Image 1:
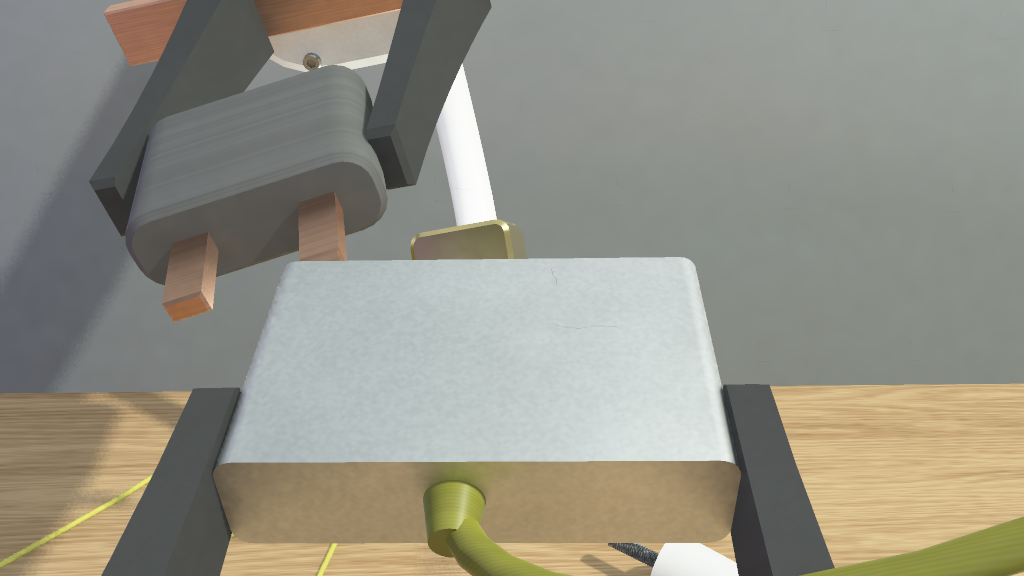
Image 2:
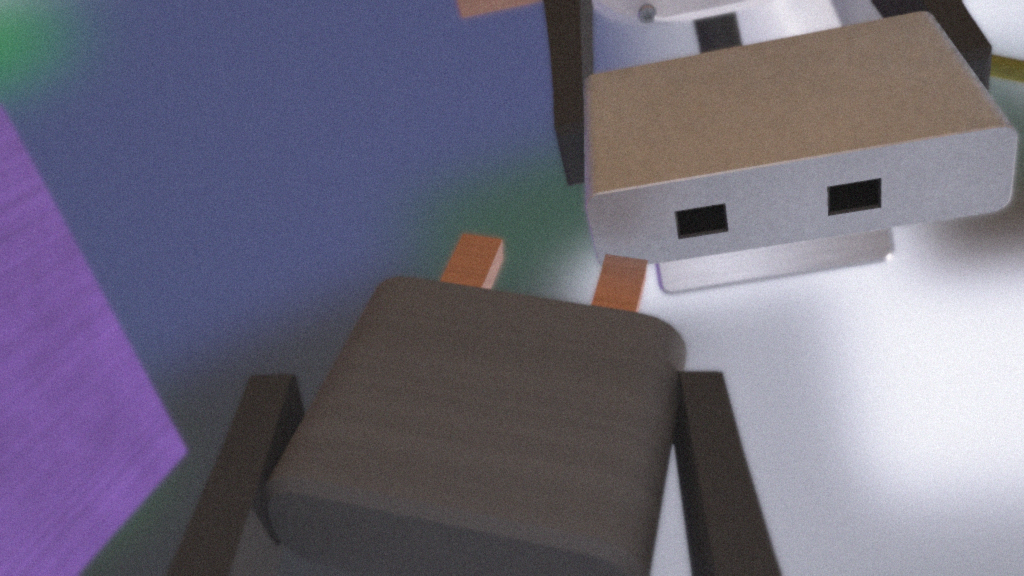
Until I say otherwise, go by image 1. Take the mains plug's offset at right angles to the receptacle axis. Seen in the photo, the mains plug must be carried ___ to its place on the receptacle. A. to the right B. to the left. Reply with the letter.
A
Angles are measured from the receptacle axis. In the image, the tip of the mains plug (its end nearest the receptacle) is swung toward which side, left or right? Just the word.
right
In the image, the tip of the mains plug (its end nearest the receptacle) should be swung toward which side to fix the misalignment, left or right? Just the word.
left
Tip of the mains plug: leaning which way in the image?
Right
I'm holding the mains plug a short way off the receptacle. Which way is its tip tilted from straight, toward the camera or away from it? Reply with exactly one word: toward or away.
toward
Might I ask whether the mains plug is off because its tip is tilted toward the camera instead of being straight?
Yes
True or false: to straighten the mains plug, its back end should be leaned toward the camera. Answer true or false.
true
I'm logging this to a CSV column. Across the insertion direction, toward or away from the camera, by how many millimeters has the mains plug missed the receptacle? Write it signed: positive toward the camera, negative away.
-10.2
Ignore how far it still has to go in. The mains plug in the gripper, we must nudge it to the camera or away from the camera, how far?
To the camera, 10.2 mm.
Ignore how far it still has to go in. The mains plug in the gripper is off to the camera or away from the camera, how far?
Away from the camera, 10.2 mm.
